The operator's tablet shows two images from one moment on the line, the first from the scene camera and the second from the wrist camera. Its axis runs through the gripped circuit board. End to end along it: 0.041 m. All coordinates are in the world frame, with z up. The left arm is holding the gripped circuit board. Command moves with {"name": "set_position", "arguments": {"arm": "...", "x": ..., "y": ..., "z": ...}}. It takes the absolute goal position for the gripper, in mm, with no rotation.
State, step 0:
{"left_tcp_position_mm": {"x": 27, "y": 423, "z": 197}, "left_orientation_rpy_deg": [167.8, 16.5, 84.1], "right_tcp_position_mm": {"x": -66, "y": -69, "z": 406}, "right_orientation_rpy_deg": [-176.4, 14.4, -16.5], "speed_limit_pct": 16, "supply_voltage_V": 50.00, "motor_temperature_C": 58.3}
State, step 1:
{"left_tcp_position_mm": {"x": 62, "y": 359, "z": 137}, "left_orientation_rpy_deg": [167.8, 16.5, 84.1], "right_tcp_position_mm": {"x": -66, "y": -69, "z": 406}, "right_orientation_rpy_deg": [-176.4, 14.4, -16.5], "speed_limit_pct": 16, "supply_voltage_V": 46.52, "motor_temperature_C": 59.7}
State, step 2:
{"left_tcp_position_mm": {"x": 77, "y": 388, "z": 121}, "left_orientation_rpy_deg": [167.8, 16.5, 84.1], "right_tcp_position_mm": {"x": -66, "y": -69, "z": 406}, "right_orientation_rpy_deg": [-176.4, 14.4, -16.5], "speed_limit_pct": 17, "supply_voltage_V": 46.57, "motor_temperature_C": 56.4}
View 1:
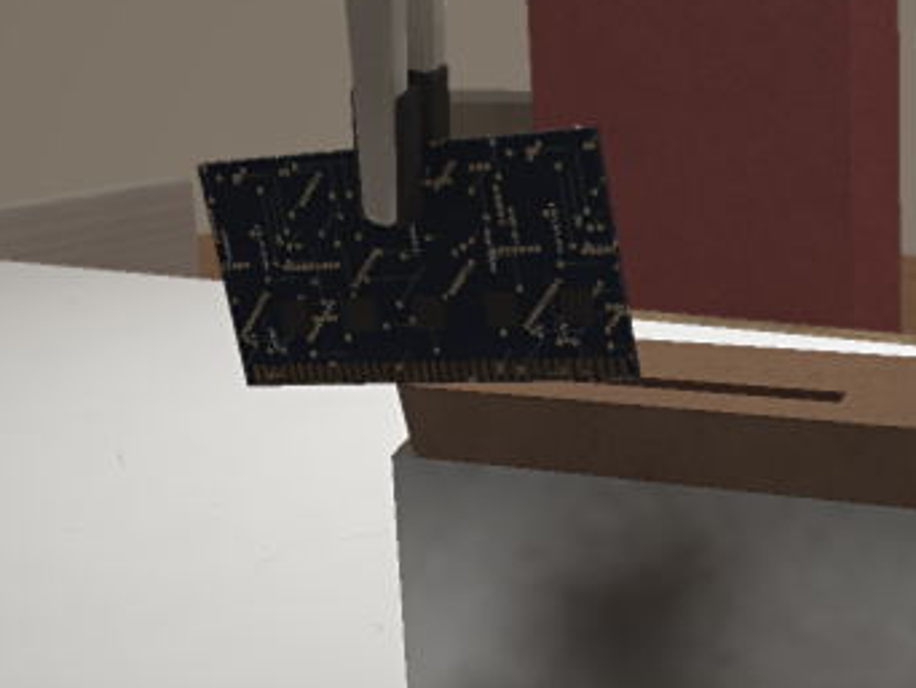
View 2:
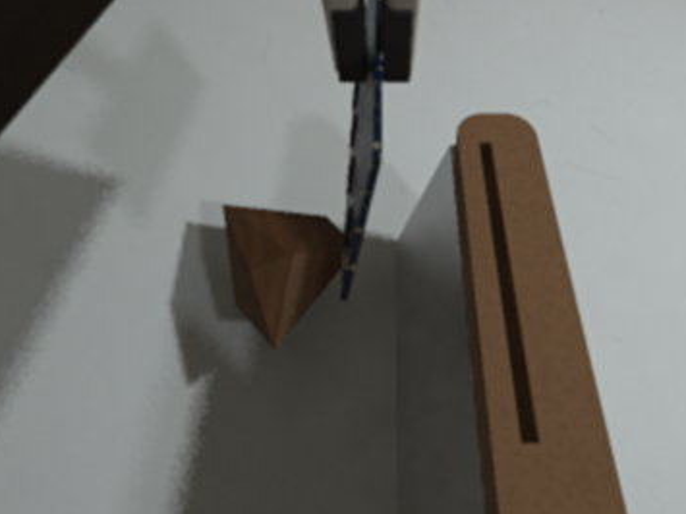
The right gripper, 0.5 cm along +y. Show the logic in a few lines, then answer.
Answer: Now at {"x": -66, "y": -69, "z": 406}
Move by {"x": 0, "y": 5, "z": 0}
x: -66 + 0 = -66
y: -69 + 5 = -64
z: 406 + 0 = 406
=> {"name": "set_position", "arguments": {"arm": "right", "x": -66, "y": -64, "z": 406}}
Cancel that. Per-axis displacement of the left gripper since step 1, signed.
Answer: {"x": 15, "y": 29, "z": -16}
